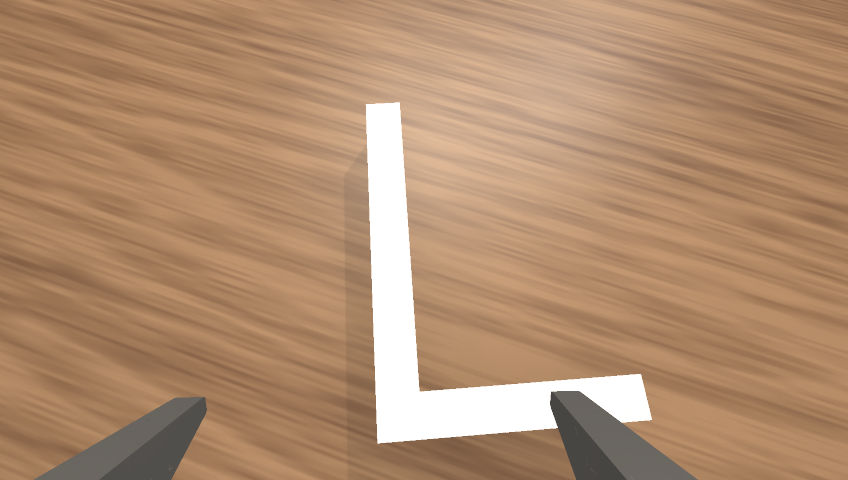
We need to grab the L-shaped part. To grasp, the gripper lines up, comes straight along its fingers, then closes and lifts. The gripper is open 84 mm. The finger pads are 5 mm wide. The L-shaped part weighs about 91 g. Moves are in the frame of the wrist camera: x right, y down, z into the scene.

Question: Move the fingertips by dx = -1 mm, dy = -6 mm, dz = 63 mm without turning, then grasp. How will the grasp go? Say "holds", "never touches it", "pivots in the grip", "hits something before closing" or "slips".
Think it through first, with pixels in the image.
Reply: Open fingertips: (284, 325) and (500, 322)
Their height above the table: 26 mm
Way in: clear.
The fingers overlap it by 3 mm from their tips.
Width at the pads: 15 mm
Once gripped, the pads press on it head-on.
Weight: about 91 g
Center of mass: (437, 308)
The pads can hold that.
Answer: holds

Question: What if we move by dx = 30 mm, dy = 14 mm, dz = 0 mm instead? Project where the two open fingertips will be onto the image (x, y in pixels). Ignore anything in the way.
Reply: (330, 462) and (672, 455)

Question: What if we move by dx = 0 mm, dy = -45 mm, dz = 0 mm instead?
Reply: (206, 219) and (550, 216)

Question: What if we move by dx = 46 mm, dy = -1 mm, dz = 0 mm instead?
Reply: (397, 399) and (737, 393)

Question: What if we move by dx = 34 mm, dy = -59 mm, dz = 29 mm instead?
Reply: (363, 179) and (631, 177)

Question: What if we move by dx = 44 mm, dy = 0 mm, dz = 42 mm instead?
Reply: (397, 356) and (641, 352)

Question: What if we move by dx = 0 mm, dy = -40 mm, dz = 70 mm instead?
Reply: (293, 238) and (500, 236)

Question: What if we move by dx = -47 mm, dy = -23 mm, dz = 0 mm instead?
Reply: (11, 307) and (359, 303)
